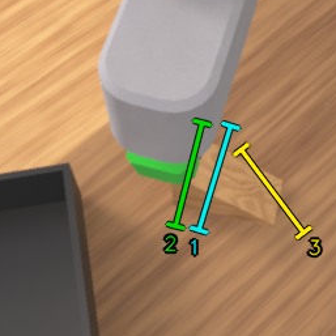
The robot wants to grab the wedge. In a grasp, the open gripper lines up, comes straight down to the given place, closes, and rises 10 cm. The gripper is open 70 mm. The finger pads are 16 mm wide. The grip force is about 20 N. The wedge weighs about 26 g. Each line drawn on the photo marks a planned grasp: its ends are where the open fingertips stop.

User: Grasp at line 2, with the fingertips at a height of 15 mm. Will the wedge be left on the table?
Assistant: No.
